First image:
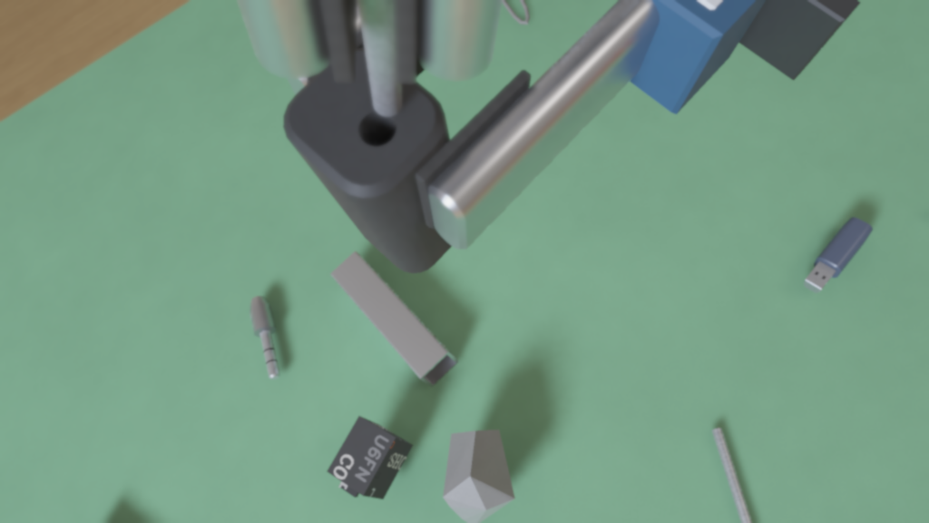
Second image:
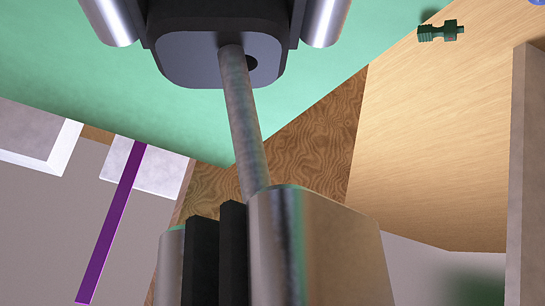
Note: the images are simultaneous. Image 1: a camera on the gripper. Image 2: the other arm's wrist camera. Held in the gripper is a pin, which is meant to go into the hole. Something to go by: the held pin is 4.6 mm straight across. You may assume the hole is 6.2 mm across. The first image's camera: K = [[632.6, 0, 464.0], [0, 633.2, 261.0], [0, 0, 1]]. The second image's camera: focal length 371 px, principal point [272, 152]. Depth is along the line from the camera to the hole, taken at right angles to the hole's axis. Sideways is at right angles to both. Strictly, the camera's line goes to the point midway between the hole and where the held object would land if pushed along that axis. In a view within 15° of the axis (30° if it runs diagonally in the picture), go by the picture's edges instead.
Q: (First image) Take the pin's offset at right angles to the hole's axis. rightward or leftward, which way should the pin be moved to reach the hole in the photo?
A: leftward
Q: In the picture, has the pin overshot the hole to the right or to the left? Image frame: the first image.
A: It has overshot to the right.
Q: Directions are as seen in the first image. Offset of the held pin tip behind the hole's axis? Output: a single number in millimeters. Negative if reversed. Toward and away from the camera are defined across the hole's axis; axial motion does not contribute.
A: +3.3
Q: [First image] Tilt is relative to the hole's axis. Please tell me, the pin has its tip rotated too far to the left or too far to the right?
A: Too far to the left.
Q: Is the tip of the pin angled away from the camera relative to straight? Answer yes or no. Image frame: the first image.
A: yes
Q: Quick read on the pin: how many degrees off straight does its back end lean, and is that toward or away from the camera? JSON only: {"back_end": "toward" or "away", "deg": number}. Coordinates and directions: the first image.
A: {"back_end": "toward", "deg": 6.8}
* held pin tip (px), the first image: [387, 103]
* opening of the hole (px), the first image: [377, 128]
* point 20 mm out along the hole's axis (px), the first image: [347, 60]
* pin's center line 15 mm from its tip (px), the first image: [383, 57]
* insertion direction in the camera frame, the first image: [0.07, 0.24, 0.97]
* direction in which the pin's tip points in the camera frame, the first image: [-0.08, 0.18, 0.98]
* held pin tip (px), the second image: [230, 52]
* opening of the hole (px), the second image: [240, 63]
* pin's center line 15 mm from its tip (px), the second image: [245, 132]
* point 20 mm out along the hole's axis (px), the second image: [242, 169]
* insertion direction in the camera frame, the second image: [-0.04, -0.95, 0.31]
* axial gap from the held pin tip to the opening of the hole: 0.5 mm
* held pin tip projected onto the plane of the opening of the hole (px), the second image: [230, 50]
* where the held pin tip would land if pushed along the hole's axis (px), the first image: [388, 104]
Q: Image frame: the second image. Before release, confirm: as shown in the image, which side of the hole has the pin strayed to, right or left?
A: Left
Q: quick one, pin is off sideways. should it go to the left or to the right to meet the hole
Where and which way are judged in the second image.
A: to the right
